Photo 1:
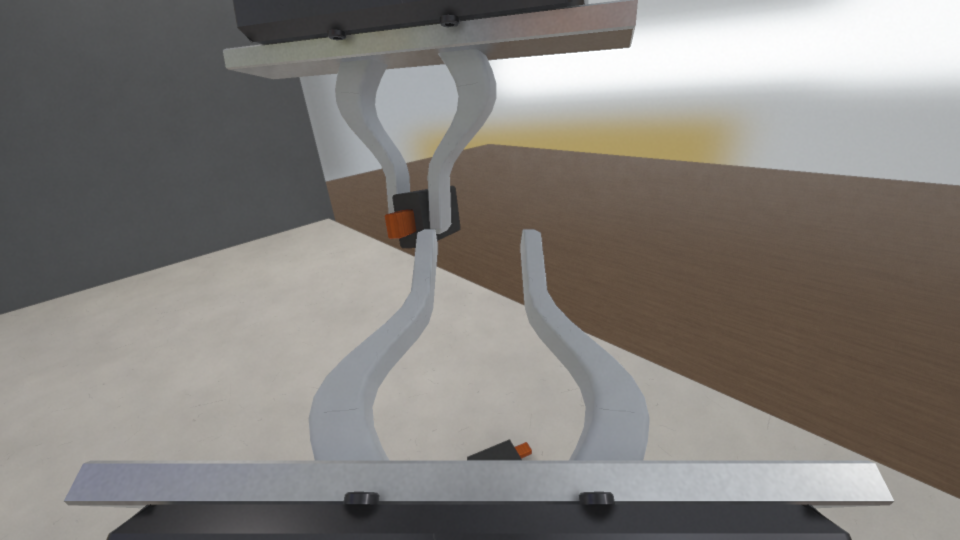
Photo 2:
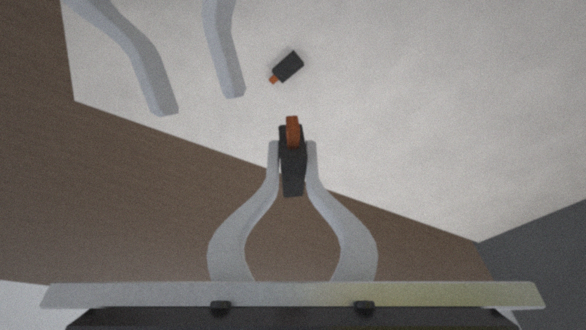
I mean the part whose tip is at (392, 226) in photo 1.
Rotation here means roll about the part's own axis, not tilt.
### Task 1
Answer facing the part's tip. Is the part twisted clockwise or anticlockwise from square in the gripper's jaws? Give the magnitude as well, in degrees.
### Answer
6 deg anticlockwise

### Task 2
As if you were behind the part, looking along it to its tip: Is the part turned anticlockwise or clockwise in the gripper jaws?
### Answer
clockwise

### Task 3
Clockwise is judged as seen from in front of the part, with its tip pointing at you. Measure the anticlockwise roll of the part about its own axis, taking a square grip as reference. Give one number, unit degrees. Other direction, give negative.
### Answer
6

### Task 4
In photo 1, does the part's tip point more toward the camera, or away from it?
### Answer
toward

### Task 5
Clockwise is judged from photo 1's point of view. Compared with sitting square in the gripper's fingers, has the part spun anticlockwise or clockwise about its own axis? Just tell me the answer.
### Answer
anticlockwise
